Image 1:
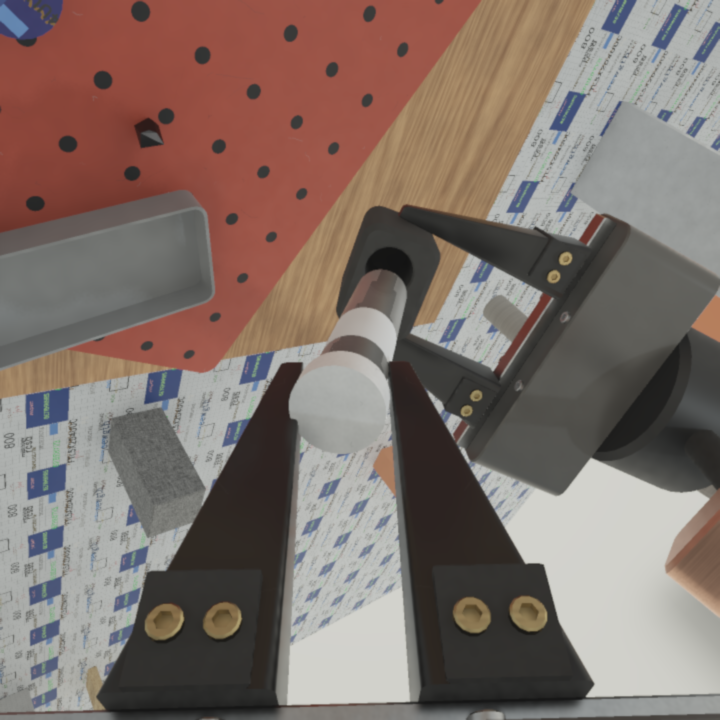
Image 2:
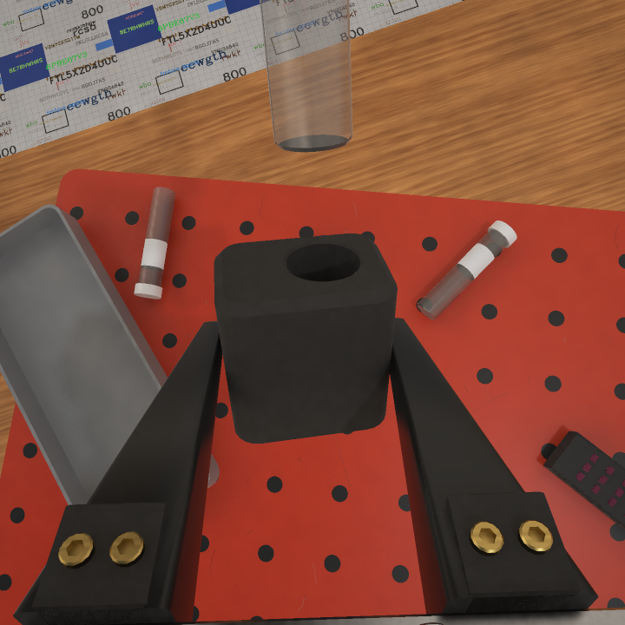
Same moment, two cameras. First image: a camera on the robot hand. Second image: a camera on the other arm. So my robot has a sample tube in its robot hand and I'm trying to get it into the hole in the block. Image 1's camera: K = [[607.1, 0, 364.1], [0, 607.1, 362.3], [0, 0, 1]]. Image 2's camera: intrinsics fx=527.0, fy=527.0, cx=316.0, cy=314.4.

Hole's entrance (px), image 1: (388, 271)
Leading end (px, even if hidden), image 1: (381, 293)
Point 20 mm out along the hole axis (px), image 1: (389, 286)
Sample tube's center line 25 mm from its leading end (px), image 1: (372, 318)
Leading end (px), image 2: (313, 142)
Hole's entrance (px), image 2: (323, 259)
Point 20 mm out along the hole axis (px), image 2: (322, 177)
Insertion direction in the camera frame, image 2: [0.01, 0.80, 0.60]
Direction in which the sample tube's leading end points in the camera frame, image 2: [0.06, 0.85, 0.52]
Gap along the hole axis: 26.6 mm
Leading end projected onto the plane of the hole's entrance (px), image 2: (315, 254)
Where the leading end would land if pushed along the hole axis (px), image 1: (381, 272)
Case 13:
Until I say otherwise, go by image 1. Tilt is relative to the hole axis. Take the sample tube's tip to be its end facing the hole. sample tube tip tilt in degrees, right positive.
6.4
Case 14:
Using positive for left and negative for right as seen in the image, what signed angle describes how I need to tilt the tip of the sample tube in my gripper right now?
6.4°
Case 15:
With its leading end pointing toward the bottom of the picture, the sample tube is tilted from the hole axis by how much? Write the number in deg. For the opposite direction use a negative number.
0.2
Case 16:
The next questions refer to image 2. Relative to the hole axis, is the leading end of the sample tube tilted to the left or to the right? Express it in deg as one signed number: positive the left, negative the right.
-2.9
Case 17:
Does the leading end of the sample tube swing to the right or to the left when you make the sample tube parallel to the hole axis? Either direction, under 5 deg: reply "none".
none
